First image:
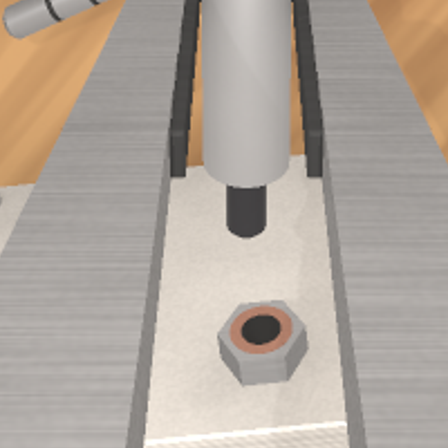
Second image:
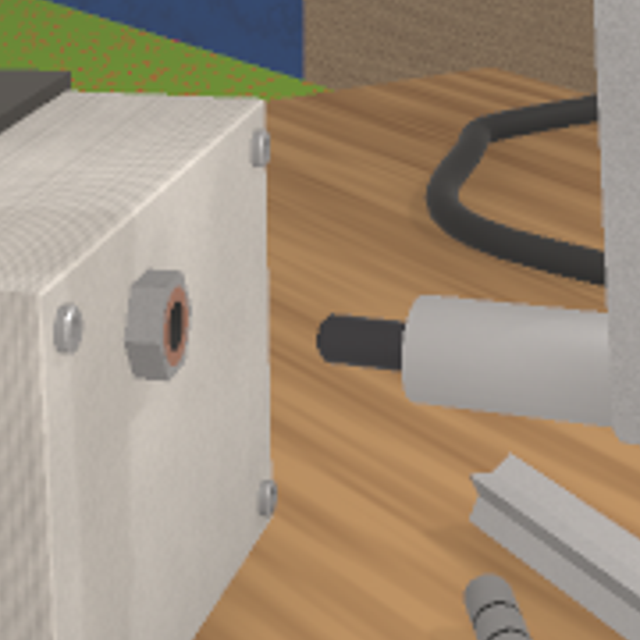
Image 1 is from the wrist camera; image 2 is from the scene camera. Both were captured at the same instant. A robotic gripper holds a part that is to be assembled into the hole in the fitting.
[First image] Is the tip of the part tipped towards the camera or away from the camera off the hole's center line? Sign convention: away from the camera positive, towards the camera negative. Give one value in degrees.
+1
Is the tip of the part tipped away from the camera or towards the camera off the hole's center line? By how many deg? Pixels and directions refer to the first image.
away, 1 deg
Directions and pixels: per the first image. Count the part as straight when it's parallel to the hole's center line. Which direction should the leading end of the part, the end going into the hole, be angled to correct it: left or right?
right
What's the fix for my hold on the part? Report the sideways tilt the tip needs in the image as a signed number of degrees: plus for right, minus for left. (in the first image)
7°
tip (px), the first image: (246, 229)
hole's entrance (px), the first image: (261, 329)
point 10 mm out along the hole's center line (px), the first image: (252, 271)
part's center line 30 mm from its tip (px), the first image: (246, 35)
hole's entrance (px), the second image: (175, 326)
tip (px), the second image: (322, 337)
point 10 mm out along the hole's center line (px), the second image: (261, 332)
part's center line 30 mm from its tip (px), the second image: (594, 368)
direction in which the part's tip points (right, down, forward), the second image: [-0.88, -0.07, 0.47]
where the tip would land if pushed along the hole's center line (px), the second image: (176, 326)
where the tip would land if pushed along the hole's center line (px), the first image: (260, 329)
